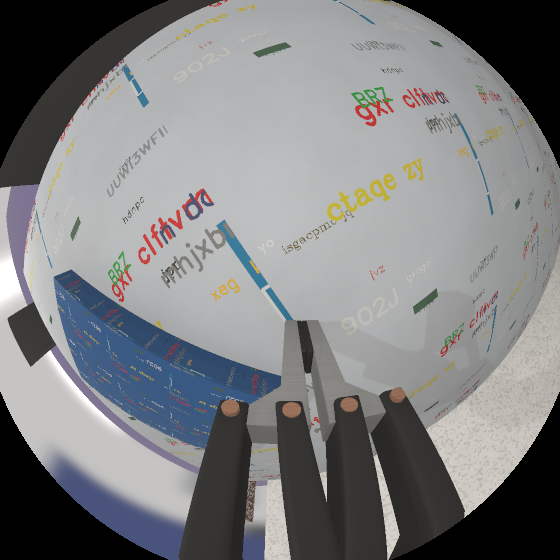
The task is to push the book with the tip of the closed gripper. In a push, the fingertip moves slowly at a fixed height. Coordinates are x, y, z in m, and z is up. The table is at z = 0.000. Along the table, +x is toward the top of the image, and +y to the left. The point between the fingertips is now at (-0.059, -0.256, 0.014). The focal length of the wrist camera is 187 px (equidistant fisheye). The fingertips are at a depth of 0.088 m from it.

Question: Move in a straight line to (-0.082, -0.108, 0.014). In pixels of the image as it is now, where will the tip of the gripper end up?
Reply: (104, 339)

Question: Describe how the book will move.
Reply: It slides, and turns counterclockwise by about 20° (seen from above).
